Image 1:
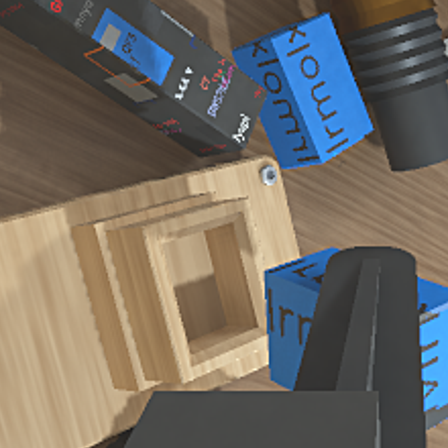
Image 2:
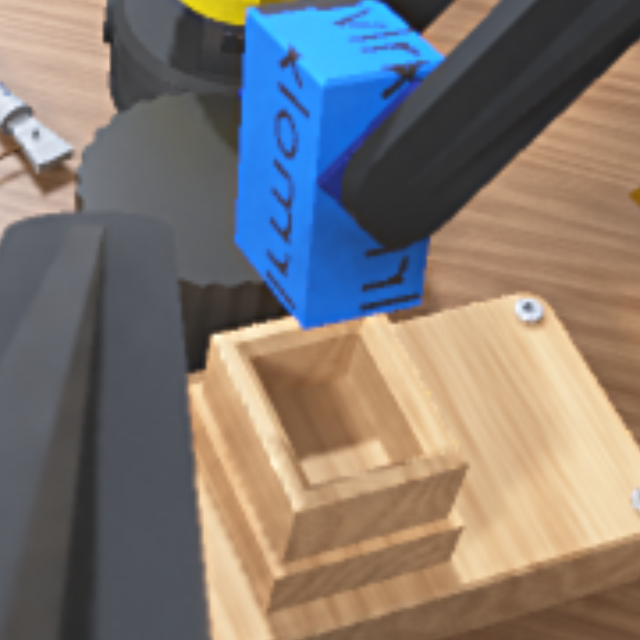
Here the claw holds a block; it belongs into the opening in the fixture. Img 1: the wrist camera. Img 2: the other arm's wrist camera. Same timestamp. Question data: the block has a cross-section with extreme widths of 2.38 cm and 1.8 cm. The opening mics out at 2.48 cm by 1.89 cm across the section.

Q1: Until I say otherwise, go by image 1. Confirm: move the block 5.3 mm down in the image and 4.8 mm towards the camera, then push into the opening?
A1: Not yet. That move goes the wrong way. Swing the block's rear end 16.1° up in the image and 2.7° towards the camera, pivoting on its tip. Shift the block 5.3 mm up in the image and 4.8 mm towards the camera. Then push it straight in.

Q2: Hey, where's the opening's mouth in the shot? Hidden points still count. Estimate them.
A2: (217, 286)

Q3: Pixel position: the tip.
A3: (299, 311)

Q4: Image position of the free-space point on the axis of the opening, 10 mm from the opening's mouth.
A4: (245, 286)

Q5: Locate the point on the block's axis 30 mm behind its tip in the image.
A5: (406, 357)

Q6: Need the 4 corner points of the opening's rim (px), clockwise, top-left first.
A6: (166, 243), (238, 221), (263, 327), (195, 355)

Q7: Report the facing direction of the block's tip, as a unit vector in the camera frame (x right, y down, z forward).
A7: [-0.73, -0.24, 0.64]

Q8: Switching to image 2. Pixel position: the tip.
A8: (325, 276)

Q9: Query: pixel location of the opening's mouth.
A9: (337, 397)

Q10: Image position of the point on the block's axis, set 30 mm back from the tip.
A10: (342, 84)

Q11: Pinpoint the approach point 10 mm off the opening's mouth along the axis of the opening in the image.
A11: (348, 357)

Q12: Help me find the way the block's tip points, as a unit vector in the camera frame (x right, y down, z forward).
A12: [-0.01, 0.78, 0.62]

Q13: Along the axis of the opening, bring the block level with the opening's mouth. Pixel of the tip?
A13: (303, 369)

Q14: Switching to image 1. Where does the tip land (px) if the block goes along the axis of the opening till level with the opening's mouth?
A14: (235, 311)
